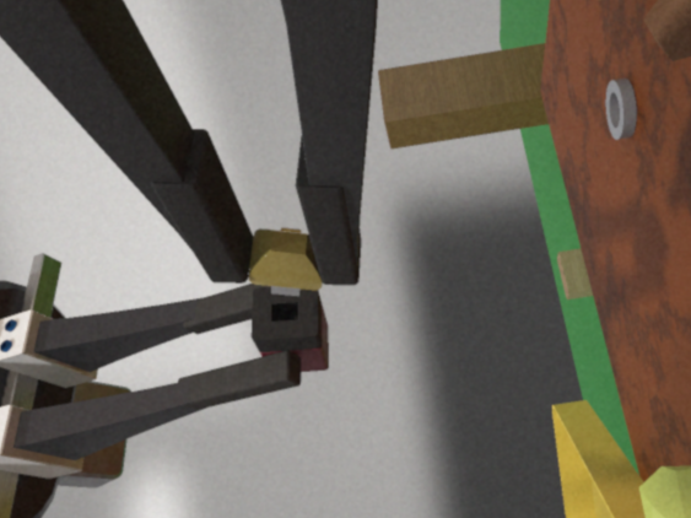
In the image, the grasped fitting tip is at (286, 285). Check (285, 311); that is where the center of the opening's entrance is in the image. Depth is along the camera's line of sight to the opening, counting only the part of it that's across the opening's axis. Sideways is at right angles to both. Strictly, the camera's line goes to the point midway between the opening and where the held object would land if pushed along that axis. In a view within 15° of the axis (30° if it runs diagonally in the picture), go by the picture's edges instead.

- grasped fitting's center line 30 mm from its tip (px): (289, 247)
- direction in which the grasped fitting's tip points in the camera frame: [-0.24, 0.30, 0.92]
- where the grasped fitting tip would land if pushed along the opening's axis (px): (293, 306)
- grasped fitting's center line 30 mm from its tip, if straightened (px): (264, 227)
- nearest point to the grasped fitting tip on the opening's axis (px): (276, 291)

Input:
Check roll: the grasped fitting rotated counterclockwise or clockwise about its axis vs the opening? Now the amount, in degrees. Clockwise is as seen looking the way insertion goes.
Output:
clockwise, 5 degrees

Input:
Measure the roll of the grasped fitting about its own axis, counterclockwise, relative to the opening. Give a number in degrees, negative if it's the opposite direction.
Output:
-5

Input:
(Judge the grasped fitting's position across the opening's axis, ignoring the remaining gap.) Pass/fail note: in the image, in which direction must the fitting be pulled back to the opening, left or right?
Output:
Left

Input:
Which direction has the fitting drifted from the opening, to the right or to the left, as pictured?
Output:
It has drifted to the right.

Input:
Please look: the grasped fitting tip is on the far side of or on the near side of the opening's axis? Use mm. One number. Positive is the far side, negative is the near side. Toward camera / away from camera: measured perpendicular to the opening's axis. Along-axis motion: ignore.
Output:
1

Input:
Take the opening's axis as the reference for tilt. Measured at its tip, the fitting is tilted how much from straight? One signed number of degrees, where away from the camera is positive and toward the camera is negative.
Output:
+14°

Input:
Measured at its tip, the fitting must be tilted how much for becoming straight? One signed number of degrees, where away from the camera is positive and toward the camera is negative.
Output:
-14°

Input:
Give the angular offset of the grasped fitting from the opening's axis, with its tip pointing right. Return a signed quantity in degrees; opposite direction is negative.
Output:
-7

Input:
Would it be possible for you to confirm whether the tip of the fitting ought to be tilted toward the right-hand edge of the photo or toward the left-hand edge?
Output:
It ought to be tilted toward the right-hand edge.
